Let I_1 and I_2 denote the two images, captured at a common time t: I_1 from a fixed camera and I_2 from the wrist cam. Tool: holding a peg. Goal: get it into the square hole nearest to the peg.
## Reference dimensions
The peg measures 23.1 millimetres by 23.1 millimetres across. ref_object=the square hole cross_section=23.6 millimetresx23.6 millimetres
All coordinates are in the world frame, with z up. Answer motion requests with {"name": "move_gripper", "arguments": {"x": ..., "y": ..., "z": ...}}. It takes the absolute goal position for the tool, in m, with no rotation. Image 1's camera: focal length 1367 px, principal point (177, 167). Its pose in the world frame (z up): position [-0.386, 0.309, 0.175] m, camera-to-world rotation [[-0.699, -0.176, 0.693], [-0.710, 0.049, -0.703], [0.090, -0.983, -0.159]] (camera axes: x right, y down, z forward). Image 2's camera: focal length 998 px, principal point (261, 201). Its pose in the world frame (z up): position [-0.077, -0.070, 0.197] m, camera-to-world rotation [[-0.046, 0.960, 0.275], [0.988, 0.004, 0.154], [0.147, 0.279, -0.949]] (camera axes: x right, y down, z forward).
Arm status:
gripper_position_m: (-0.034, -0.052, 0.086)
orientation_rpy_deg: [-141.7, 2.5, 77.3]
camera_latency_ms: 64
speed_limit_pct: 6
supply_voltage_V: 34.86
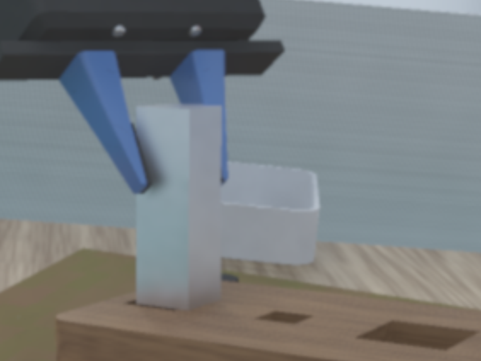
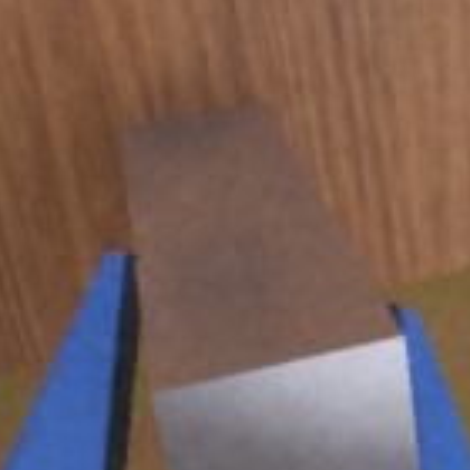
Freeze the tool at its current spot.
{"name": "move_gripper", "arguments": {"x": -0.034, "y": -0.052, "z": 0.086}}
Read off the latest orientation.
[-141.7, 2.5, 77.3]
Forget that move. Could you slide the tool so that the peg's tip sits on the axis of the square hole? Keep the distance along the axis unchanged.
{"name": "move_gripper", "arguments": {"x": -0.028, "y": -0.051, "z": 0.085}}
